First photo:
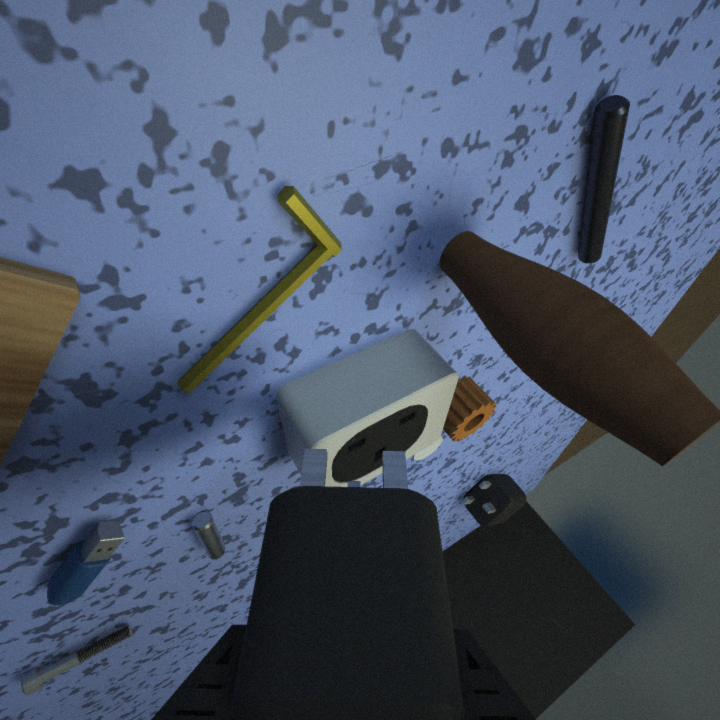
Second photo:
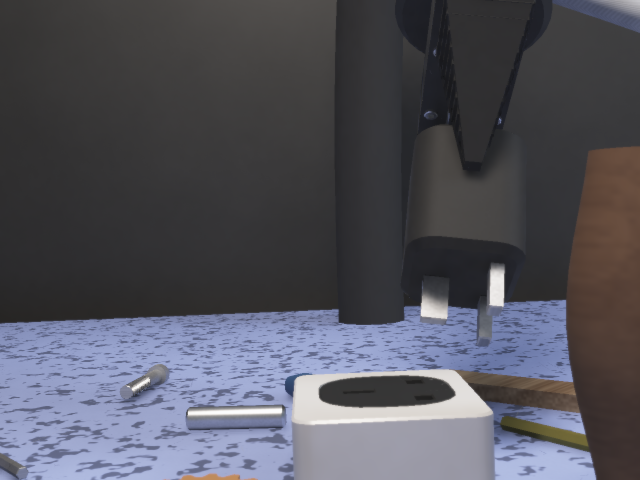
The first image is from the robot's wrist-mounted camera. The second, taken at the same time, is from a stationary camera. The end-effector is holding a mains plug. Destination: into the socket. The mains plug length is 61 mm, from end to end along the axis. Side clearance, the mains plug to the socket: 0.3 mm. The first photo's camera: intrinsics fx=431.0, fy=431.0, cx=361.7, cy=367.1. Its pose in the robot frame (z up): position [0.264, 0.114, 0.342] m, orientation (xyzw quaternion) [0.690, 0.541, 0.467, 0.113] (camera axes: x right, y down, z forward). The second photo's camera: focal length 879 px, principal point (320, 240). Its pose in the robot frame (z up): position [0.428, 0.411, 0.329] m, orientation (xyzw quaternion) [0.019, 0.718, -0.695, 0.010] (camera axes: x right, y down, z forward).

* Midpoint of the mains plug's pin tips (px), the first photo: (354, 473)
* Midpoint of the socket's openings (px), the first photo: (381, 445)
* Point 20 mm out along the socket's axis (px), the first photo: (412, 488)
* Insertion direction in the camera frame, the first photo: [-0.52, -0.66, 0.54]
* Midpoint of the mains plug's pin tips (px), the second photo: (457, 324)
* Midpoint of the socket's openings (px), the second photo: (385, 390)
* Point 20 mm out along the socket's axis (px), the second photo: (382, 319)
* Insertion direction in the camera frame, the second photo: [0.04, 1.00, 0.03]
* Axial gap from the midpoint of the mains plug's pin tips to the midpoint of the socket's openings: 15 mm
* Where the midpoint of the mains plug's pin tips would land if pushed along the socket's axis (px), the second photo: (459, 372)
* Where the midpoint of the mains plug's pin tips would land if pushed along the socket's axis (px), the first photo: (330, 436)
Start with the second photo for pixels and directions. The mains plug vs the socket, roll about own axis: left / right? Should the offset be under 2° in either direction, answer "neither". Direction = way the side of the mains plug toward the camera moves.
Left
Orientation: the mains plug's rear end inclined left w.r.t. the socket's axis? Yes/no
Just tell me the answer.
No
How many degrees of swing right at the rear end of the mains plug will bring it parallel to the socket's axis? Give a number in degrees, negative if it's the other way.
-6
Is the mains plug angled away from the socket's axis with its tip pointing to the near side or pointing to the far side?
Near side
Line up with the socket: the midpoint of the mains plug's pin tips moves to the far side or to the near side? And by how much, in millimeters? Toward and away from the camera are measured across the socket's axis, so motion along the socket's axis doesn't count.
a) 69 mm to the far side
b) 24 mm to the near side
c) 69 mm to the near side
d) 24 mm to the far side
b
